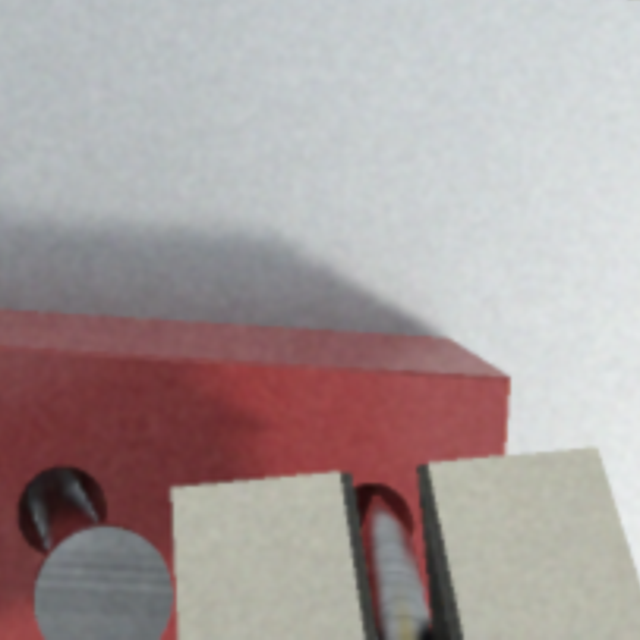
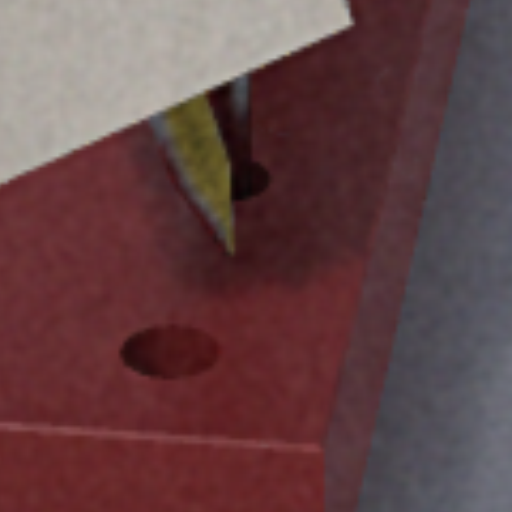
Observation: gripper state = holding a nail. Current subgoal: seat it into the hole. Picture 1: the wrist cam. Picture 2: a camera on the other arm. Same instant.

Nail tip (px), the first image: (376, 498)
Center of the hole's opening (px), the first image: (370, 528)
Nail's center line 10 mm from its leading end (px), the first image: (392, 588)
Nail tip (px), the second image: (229, 253)
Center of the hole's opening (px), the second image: (170, 351)
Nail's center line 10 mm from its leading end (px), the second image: (177, 108)
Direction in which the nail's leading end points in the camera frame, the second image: [0.27, 0.86, 0.43]
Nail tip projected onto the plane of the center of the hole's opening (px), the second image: (231, 342)
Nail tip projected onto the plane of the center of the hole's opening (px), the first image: (351, 474)

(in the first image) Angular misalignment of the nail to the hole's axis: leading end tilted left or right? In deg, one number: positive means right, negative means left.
9

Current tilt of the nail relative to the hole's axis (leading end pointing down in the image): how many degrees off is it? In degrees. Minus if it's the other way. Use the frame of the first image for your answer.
-18

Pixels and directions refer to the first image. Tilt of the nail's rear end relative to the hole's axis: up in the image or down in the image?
Down

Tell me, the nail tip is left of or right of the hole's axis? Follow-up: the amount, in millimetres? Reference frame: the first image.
1.3 mm left

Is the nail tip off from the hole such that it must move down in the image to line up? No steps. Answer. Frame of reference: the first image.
Yes

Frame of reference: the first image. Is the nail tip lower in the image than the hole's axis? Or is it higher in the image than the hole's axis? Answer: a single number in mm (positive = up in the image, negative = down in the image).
3.7

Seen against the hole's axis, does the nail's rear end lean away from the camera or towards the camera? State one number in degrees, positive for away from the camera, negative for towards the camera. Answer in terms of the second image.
11

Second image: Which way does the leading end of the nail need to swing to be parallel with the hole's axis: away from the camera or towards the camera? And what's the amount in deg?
11° away
